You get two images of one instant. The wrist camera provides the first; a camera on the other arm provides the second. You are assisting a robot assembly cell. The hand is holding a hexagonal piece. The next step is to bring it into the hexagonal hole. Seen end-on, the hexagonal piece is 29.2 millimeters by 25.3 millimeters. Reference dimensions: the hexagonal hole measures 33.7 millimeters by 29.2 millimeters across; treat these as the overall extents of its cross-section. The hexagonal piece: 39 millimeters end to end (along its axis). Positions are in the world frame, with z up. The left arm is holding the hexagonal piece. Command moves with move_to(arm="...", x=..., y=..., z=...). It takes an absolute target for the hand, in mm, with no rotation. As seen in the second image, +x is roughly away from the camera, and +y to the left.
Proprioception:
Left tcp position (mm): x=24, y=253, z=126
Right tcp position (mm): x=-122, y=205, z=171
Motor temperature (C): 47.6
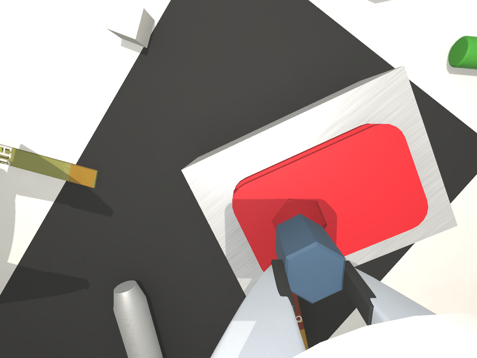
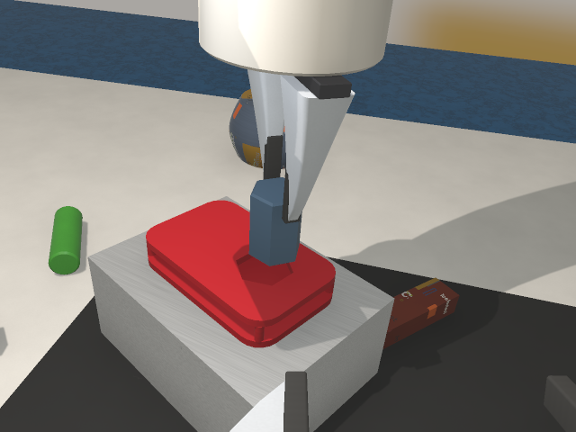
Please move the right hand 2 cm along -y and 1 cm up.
move_to(arm="right", x=-122, y=185, z=181)
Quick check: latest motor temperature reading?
47.6 C
